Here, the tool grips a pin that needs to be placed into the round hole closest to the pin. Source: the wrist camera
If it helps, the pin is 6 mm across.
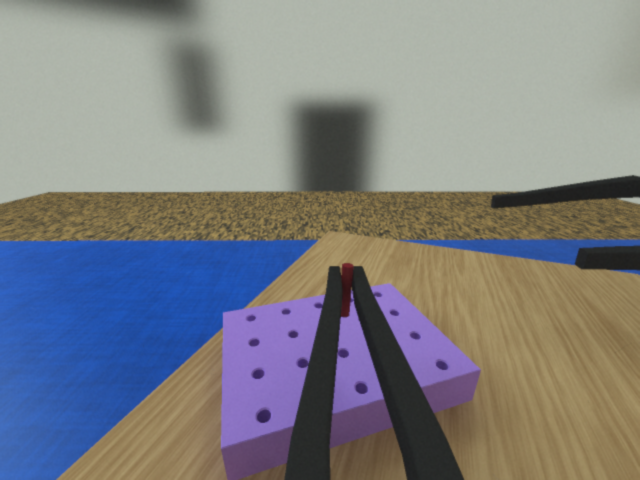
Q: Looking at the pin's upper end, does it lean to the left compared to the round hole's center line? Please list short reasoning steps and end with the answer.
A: Bottom at x=344, y=314
20 mm back along its center line: x=346, y=281
If it were straight, that would be at x=345, y=282
The difference has a component of 1.2 px to the right
At about 1.92 px/mm, that's 1.2 / 1.92 = 0.6 mm
Its upper end leans asin(0.6 / 20) = 2° that way, so its bottom points to the left
Final answer: no
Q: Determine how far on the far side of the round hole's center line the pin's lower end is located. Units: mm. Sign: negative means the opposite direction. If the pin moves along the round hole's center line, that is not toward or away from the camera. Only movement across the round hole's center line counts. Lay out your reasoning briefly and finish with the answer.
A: Bottom at x=344, y=314, round hole at x=343, y=352
Gap along the axis ≈ 26.2 mm
Pushed straight in, it lands at x=342, y=351
Its miss has a component of 1.1 px further from the camera
Scale that way ≈ 1.28 px/mm
Offset = 1.1 / 1.28 = 0.9 mm
Final answer: +0.9
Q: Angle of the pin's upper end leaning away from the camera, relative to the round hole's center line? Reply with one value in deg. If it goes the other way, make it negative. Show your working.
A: If it were straight, the pin would be seen about 53° from end-on
It's seen about 58° from end-on
Its upper end leans 58 - 53 = 5° further from the camera, so its bottom points nearer to the camera
Final answer: +5
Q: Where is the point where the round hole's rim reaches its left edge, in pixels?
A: x=338, y=352
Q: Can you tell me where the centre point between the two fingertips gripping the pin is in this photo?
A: x=345, y=273
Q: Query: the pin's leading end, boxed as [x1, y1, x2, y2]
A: [338, 311, 349, 317]
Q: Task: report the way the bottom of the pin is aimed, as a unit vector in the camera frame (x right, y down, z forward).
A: [-0.04, 0.95, 0.30]
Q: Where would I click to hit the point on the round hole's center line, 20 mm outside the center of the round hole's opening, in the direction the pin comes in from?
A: x=344, y=324
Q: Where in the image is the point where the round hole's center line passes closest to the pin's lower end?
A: x=345, y=315
